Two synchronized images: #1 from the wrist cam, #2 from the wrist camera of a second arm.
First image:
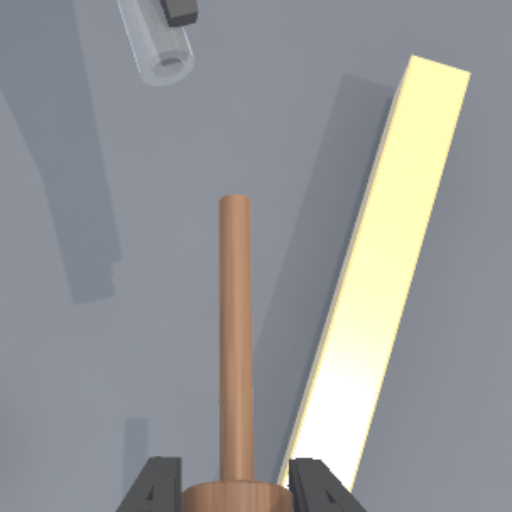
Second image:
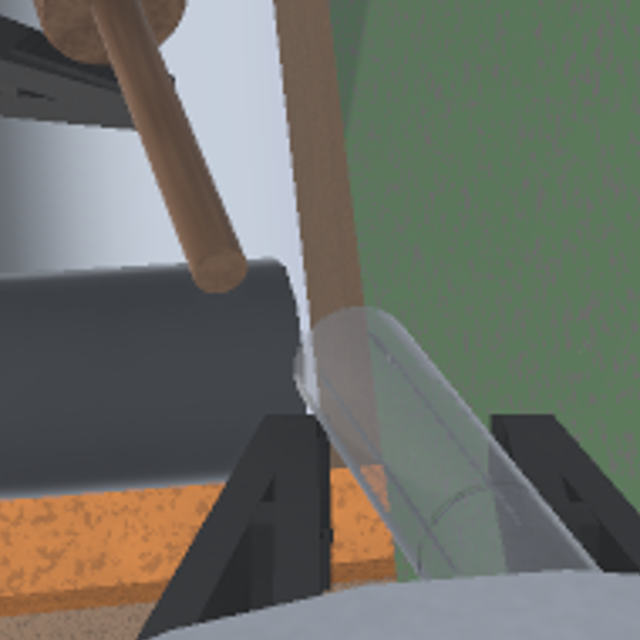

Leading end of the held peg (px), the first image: (234, 202)
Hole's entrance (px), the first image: (167, 68)
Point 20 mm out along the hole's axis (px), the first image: (200, 170)
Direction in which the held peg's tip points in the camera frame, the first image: [0.01, -0.95, 0.31]
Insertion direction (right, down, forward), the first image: [-0.27, -0.92, 0.28]
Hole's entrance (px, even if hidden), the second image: (353, 363)
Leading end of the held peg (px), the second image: (220, 270)
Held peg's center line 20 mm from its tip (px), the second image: (170, 144)
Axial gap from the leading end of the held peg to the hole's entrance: 29 mm
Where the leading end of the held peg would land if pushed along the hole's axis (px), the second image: (308, 405)
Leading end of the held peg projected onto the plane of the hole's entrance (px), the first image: (185, 51)

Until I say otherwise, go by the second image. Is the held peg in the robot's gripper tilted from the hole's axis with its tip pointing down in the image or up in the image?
Down

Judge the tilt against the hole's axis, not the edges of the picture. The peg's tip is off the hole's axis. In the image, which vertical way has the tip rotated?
Down

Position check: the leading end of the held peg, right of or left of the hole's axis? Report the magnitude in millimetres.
4 mm left

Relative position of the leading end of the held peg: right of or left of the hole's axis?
Left

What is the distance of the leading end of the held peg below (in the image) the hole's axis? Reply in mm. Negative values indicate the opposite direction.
+3

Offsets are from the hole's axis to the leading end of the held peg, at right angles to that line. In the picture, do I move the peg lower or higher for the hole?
Move it higher in the picture.
